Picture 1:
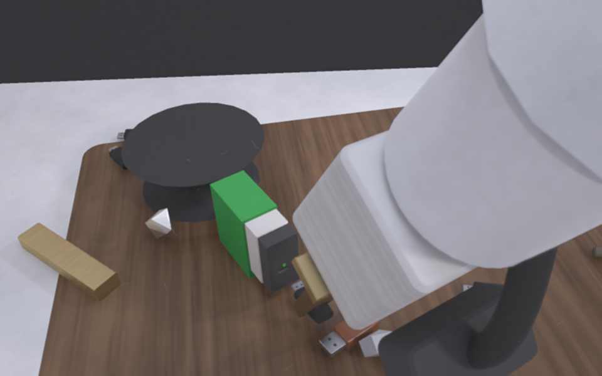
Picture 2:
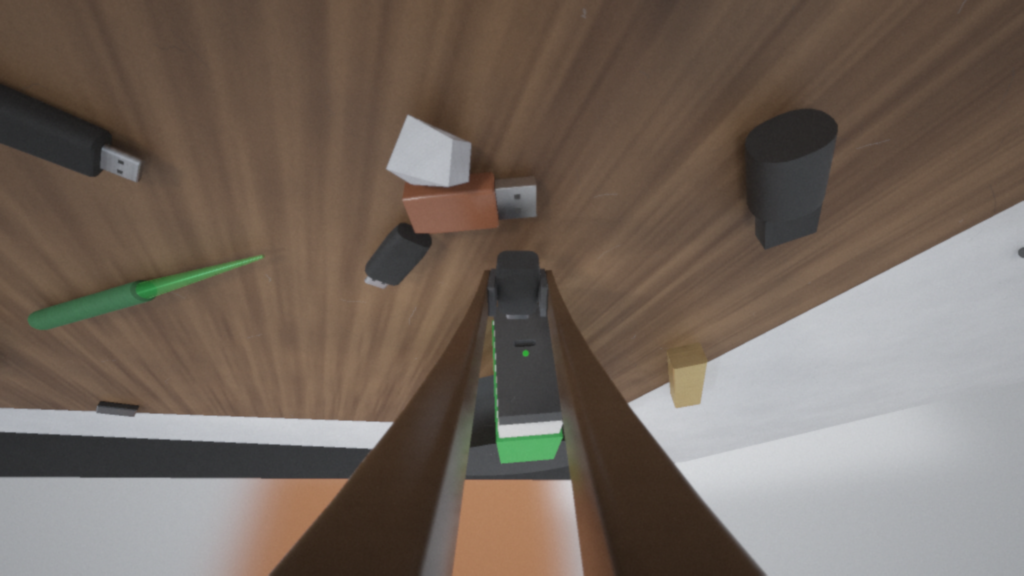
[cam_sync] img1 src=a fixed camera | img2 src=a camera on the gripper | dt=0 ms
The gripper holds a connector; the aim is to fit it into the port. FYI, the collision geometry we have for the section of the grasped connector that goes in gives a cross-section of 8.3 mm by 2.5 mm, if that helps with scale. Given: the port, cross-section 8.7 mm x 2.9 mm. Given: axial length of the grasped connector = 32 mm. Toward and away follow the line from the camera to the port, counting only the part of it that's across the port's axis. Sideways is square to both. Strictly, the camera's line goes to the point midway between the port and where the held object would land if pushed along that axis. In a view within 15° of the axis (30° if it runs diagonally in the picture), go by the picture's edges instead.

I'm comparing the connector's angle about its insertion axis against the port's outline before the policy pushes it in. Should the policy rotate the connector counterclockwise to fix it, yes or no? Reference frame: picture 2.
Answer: Yes.

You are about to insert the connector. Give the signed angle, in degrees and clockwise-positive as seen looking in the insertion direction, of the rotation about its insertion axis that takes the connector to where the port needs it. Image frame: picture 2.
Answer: -4°

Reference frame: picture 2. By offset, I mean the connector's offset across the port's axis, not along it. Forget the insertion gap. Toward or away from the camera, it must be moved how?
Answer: Toward the camera

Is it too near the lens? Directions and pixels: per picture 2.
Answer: No

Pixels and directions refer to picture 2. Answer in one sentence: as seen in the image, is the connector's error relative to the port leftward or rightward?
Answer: Its error is leftward.

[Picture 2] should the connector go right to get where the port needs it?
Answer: yes
